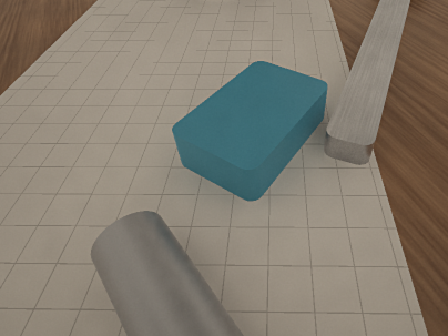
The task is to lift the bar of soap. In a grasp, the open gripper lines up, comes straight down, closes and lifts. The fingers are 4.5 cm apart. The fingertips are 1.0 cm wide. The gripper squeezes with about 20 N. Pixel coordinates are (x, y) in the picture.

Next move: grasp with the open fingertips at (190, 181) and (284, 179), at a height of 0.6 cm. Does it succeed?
No
